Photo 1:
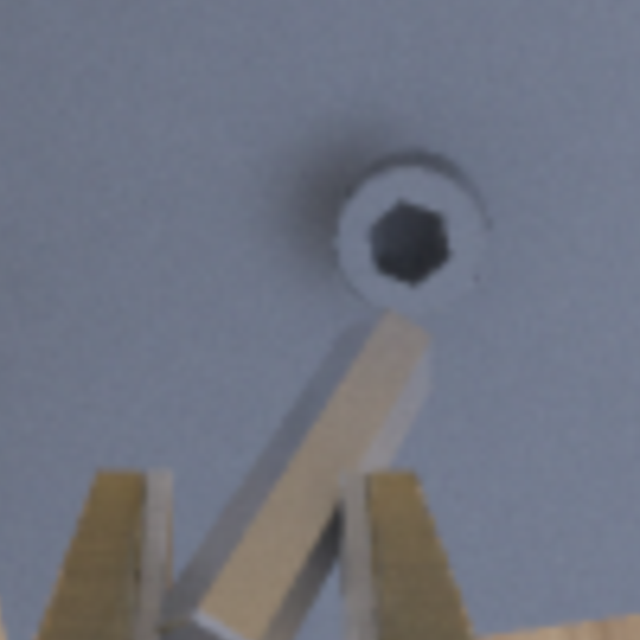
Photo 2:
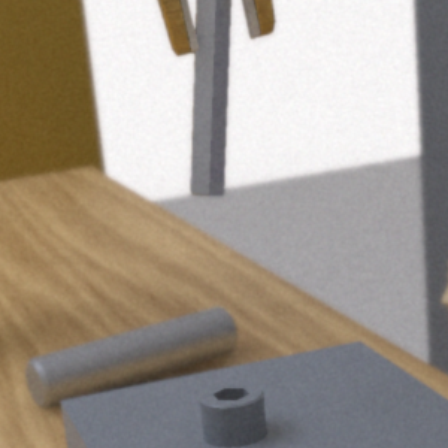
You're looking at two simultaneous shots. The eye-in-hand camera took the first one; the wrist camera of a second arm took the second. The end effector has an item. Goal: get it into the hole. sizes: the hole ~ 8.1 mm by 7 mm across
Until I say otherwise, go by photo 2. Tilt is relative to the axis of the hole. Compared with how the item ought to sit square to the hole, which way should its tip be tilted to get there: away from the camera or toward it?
Away from the camera

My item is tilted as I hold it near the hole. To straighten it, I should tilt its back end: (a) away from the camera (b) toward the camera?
b

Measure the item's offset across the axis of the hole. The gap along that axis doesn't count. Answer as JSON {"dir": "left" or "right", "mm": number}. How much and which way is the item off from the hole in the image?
{"dir": "left", "mm": 0.8}

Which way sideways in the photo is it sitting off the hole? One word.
left

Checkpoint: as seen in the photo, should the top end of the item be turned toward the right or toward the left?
left
